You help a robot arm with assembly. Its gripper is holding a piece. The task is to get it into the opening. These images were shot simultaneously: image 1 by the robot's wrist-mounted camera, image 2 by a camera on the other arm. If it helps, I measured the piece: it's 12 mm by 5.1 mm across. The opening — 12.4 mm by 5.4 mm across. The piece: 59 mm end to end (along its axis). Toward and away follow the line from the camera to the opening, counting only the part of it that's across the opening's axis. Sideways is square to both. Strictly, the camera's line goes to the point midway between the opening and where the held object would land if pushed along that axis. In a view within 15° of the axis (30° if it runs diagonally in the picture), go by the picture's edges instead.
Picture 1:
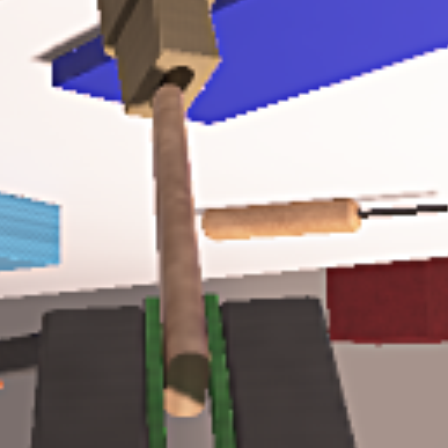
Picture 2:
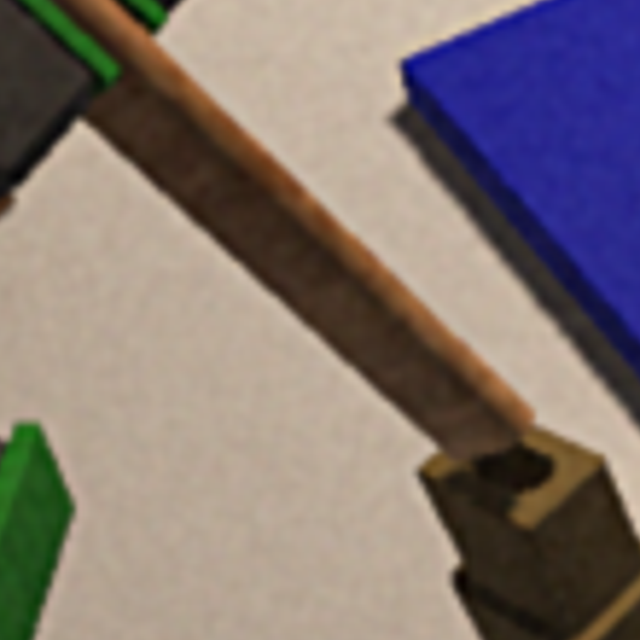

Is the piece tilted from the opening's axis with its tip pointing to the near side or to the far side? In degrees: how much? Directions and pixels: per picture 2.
10.4 degrees to the near side

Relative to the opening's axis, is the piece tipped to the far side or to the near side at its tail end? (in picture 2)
far side

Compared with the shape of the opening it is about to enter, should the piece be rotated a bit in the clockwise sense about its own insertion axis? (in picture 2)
Yes

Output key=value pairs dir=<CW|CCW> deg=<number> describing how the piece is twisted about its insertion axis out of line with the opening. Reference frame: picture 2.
dir=CCW deg=17.3

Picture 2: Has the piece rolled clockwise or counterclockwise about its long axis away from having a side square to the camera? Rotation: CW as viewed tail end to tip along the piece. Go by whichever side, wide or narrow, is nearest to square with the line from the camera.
counterclockwise

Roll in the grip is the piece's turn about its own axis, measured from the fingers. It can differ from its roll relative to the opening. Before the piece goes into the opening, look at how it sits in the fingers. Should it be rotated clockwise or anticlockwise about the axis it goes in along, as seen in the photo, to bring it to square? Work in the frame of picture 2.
It should be rotated anticlockwise.

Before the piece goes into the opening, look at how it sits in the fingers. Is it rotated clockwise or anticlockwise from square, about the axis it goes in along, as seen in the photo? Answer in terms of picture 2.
It's rotated clockwise from square.

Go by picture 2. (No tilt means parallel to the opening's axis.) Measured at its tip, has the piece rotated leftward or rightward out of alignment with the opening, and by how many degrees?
Rightward, 19.1°

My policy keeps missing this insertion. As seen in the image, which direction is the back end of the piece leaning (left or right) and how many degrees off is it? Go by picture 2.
Left, 19.1 degrees
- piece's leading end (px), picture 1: [167, 115]
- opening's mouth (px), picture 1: [171, 89]
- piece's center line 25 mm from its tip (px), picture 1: [174, 208]
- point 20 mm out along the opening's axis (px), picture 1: [188, 187]
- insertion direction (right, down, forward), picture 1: [-0.14, -0.87, 0.46]
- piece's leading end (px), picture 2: [491, 435]
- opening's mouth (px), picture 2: [506, 462]
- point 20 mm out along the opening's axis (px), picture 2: [431, 302]
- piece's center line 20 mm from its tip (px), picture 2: [343, 295]
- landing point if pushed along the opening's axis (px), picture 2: [509, 472]
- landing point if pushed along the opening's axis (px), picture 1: [163, 93]
